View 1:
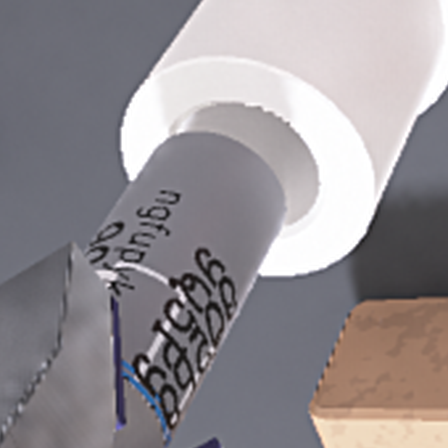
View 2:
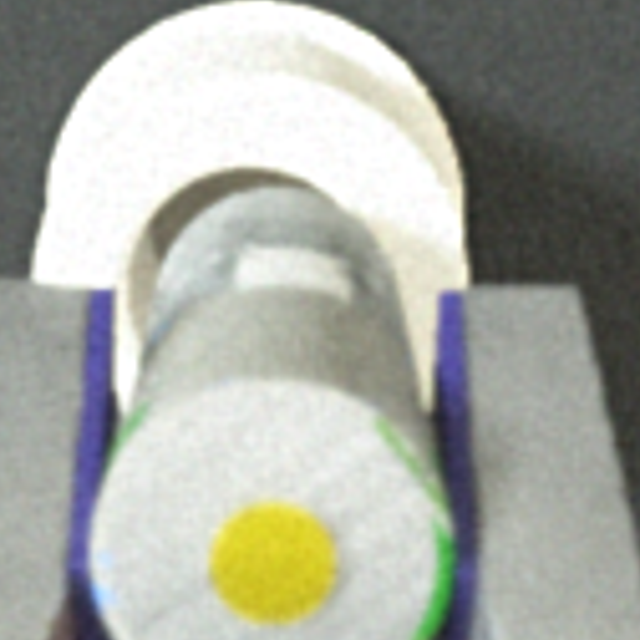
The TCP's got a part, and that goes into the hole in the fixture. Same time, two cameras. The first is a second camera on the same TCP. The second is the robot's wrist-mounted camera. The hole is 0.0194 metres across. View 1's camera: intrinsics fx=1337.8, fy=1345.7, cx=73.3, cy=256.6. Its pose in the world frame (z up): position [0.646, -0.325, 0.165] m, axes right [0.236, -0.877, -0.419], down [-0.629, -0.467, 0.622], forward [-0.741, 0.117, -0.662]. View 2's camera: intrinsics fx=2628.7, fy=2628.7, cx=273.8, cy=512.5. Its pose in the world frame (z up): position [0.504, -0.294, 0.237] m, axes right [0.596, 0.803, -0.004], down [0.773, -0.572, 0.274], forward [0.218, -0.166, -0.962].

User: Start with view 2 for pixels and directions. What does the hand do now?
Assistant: Shift the part 2.1 mm to the left. Then push it straight in.
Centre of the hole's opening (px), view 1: [242, 173]
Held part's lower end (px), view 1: [215, 191]
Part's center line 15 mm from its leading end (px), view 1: [168, 270]
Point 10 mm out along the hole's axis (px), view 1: [214, 222]
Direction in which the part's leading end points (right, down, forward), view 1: [0.42, -0.62, 0.66]
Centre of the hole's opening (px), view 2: [251, 293]
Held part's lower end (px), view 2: [278, 309]
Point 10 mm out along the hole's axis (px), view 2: [249, 319]
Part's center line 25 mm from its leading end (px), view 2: [276, 383]
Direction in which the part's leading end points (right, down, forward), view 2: [0.01, -0.27, 0.96]
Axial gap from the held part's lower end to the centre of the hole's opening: 6.6 mm
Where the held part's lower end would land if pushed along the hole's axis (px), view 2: [278, 292]
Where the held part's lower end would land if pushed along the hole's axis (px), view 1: [233, 160]
